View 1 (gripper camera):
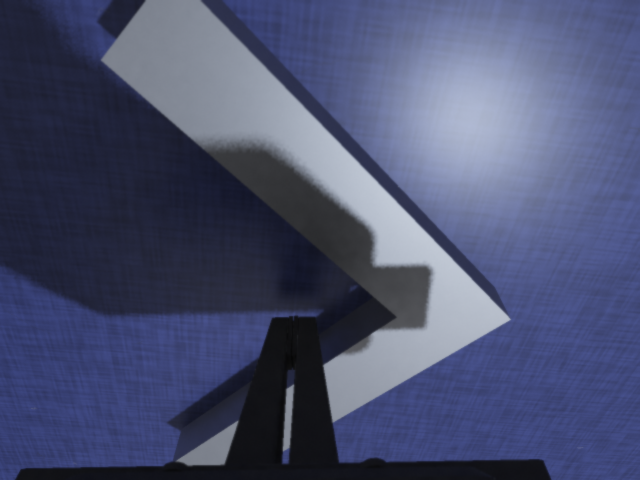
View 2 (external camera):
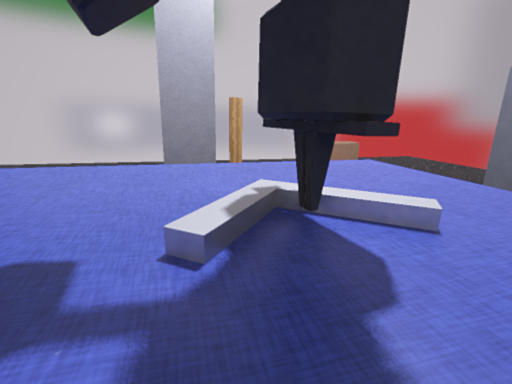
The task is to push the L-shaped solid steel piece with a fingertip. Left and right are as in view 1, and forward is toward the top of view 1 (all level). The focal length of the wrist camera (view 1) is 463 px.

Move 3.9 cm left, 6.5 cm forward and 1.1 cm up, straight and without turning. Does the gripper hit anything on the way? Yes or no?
No
